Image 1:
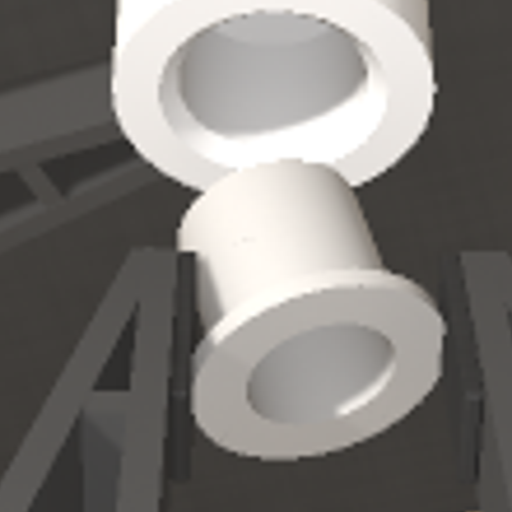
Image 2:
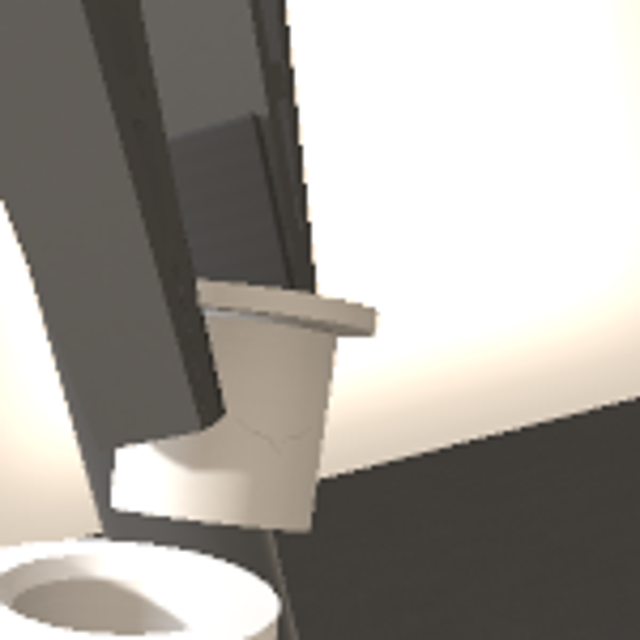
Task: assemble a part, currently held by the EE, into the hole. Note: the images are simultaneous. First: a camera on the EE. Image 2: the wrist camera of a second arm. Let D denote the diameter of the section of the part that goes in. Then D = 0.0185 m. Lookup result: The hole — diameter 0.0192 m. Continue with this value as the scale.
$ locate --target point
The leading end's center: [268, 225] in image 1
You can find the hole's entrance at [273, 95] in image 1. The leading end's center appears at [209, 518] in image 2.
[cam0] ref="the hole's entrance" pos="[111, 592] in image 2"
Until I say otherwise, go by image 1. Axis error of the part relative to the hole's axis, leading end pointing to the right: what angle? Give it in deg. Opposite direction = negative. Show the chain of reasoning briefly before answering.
Leading end at [268, 225]
10 mm back along its center line: [294, 298]
If it were straight, that would be at [268, 303]
The difference has a component of 25.9 px to the right
At about 10.3 px/mm, that's 25.9 / 10.3 = 2.5 mm
Its back end leans asin(2.5 / 10) = 14° that way, so its leading end points to the left
Final answer: -14
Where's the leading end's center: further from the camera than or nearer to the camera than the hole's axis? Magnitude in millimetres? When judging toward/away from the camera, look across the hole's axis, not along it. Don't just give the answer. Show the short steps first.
Image 1: leading end at [268, 225], hole at [273, 95]
Image 2: leading end at [209, 518], hole at [111, 592]
Let g be the gap along the axis, d the offset away from image 1's camera, and s the offset to the right in image 1
s ≈ -0.5 mm
In image 1 it looks 13.0 mm out along the axis: 0.71 g + 0.7 d = 13.0
In image 2 it looks 7.3 mm out along the axis: 0.94 g - 0.12 d + 0.31 s = 7.3
Solving: g = 9.1 mm, d = 9.3 mm
Final answer: Further, 9.3 mm
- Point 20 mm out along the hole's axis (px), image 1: [273, 248]
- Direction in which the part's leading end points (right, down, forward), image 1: [-0.24, -0.70, 0.67]
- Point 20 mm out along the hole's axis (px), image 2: [124, 384]
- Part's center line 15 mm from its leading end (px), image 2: [231, 351]
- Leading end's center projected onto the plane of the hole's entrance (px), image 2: [201, 611]
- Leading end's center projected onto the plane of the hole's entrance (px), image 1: [268, 158]
